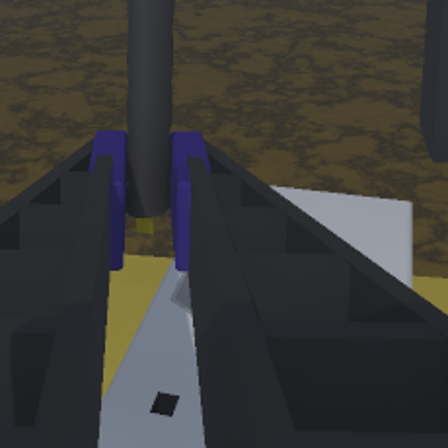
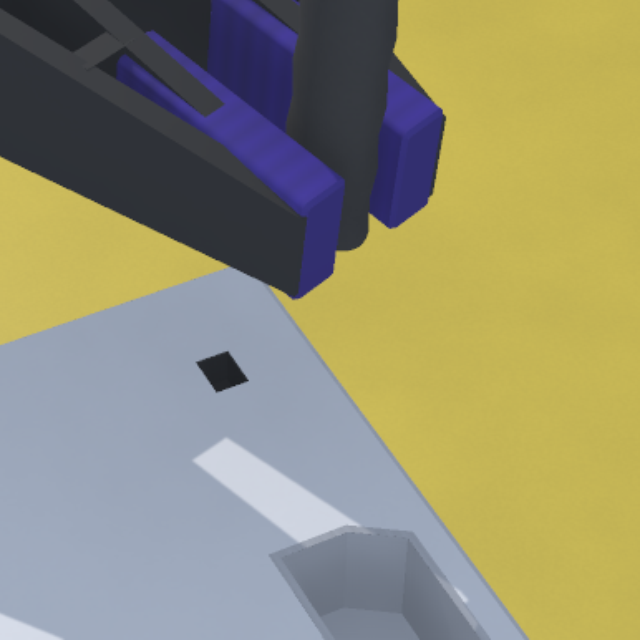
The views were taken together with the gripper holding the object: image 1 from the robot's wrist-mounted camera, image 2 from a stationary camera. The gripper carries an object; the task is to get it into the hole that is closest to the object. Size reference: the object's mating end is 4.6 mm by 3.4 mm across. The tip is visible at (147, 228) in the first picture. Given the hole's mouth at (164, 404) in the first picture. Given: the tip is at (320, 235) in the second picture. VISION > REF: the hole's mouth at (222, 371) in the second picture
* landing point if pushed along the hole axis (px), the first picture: (152, 358)
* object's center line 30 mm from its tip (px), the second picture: (344, 40)
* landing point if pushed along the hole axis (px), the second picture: (312, 420)
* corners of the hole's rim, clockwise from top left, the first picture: (158, 392), (179, 396), (171, 416), (150, 411)
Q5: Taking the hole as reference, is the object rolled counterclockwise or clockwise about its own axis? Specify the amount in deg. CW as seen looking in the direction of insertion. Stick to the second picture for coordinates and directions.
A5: counterclockwise, 1 degree
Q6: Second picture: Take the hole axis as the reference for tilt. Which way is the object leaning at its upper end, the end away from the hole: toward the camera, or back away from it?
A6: Toward the camera
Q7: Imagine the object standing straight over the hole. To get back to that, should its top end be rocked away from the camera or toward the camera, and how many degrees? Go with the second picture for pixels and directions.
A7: Away from the camera, 7 degrees.
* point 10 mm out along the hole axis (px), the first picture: (163, 358)
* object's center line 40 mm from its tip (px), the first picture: (150, 23)
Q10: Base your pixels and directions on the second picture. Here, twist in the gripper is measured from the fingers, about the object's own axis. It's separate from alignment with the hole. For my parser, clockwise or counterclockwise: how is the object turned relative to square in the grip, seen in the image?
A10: clockwise
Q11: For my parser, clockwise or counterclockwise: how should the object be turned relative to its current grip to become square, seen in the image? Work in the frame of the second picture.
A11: counterclockwise
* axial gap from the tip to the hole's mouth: 29 mm
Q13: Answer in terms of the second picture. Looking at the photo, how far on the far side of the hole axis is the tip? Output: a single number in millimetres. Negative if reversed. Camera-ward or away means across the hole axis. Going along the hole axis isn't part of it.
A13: -7
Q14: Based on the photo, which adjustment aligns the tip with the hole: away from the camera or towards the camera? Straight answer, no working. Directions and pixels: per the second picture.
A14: away
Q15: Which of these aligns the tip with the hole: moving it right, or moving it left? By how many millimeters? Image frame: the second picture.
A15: left, 11 mm
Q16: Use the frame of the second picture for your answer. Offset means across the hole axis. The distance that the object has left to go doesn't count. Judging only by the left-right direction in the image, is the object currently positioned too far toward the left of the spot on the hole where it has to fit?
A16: No
